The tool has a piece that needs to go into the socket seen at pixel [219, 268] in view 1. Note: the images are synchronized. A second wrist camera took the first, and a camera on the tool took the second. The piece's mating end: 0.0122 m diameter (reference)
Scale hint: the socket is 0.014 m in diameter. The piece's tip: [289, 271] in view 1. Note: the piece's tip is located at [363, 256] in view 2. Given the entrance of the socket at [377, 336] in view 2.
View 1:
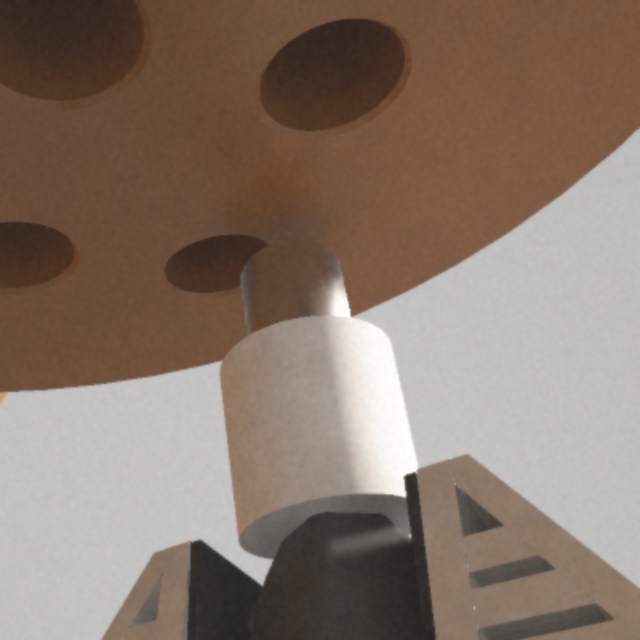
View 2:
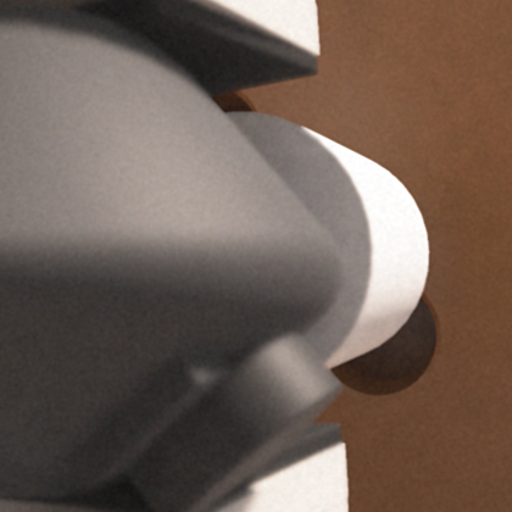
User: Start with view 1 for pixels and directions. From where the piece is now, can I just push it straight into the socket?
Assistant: Not yet. Swing the piece's tail end 4° right and 8° farther from the camera, pivoting on its tip. Move the piece 8.5 mm left and 4.1 mm farther from the camera. Then push it straight in.
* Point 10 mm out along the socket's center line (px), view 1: [233, 338]
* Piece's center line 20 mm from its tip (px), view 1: [313, 417]
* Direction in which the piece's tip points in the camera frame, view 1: [-0.11, -0.90, 0.41]
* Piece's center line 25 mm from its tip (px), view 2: [280, 254]
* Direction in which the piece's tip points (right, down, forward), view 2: [0.23, 0.02, 0.97]
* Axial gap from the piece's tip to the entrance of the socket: 5.0 mm
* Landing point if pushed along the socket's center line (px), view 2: [368, 257]
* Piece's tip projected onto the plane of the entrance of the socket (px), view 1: [281, 236]

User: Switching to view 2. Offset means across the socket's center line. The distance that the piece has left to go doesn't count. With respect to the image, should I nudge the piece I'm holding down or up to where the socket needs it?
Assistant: down
